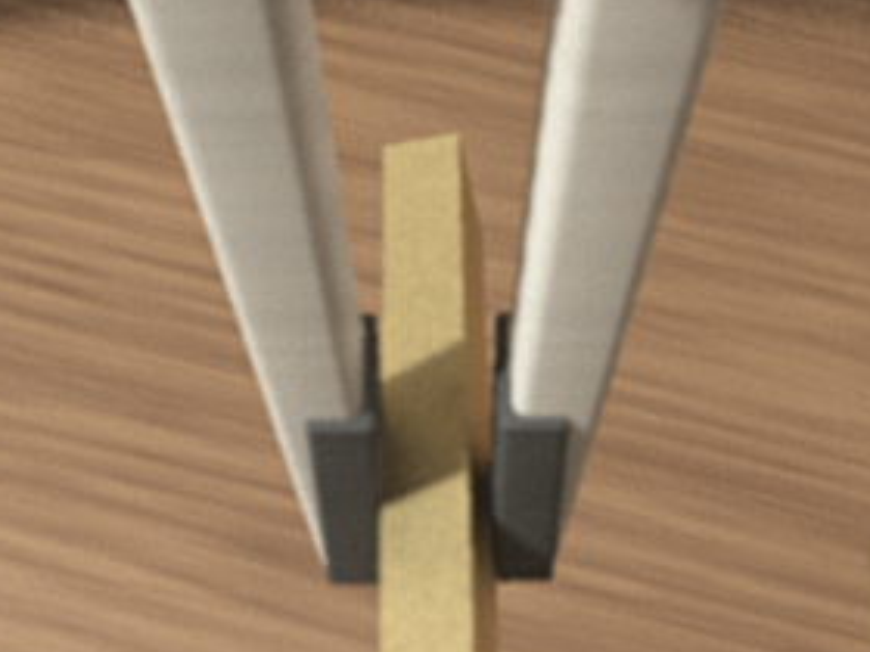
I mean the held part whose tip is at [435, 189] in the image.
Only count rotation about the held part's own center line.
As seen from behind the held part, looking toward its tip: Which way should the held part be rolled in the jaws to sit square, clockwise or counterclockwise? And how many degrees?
Clockwise, 12°

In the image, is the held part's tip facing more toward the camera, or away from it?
Away

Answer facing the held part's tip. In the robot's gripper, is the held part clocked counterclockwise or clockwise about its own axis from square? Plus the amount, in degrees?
Clockwise, 12°

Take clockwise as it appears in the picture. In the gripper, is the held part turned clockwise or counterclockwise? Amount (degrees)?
Counterclockwise, 12°
